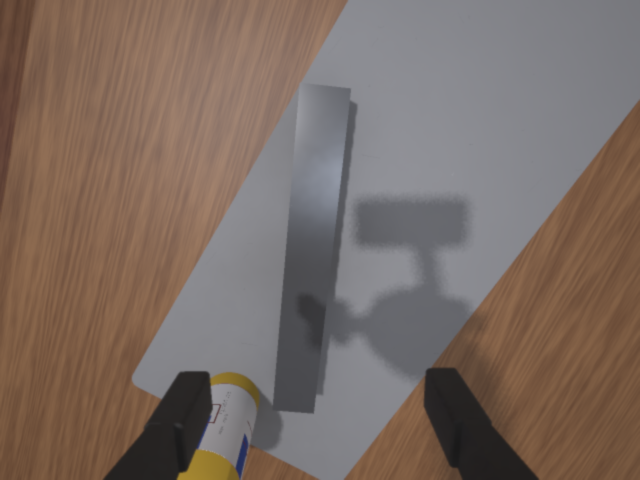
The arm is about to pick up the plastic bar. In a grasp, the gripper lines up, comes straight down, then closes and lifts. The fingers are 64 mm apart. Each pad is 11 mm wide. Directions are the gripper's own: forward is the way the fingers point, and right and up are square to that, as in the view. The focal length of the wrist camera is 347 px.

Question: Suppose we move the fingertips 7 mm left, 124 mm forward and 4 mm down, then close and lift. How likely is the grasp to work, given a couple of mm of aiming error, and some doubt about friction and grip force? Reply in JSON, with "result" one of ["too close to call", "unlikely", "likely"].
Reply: {"result": "unlikely"}

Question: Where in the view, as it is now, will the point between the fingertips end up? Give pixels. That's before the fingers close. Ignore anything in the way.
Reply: (305, 272)

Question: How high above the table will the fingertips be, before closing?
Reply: 36 mm

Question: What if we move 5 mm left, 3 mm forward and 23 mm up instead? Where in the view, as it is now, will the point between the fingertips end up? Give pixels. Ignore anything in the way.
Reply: (300, 315)

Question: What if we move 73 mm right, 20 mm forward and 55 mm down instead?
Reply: (503, 477)
